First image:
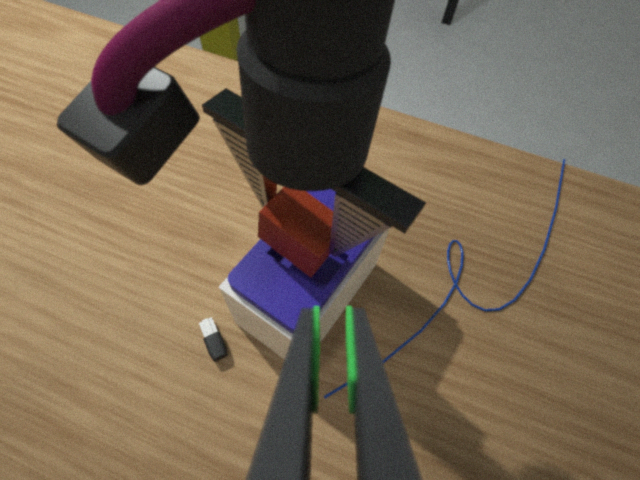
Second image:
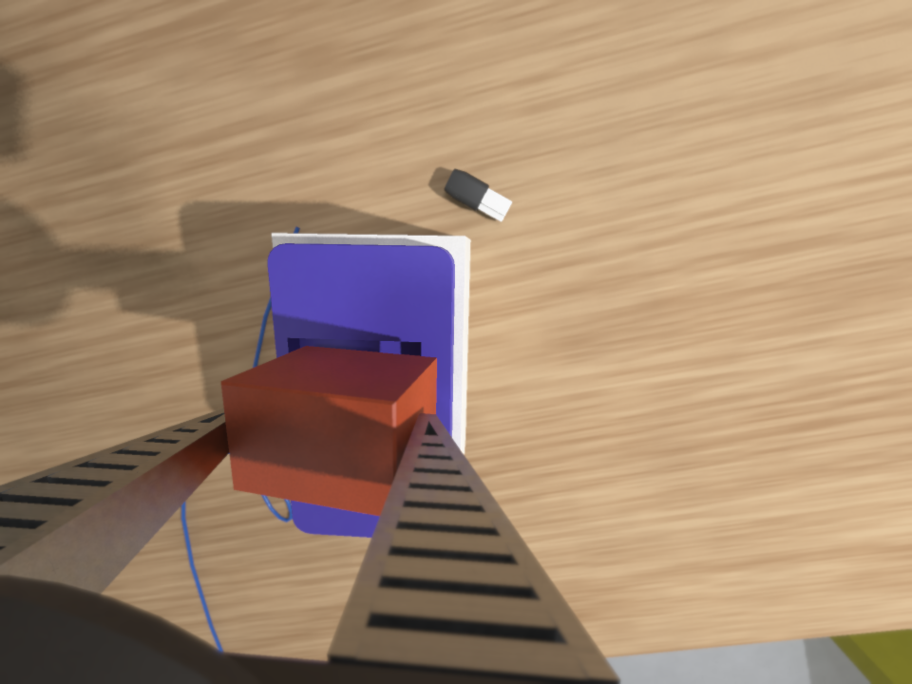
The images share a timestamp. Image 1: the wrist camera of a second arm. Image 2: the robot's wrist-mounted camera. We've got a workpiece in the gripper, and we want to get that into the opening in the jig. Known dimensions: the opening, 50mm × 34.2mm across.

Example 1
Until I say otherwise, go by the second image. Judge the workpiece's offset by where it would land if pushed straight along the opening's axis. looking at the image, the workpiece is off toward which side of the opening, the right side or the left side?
the right side

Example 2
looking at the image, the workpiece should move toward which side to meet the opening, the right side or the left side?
the left side

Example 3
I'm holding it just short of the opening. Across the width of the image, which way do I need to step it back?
To the left.

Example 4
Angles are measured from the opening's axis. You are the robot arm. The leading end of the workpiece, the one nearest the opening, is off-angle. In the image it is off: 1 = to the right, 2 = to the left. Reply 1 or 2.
1

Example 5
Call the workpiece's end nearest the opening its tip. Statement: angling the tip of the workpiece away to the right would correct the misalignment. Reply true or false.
false

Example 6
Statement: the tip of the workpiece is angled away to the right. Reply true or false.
true
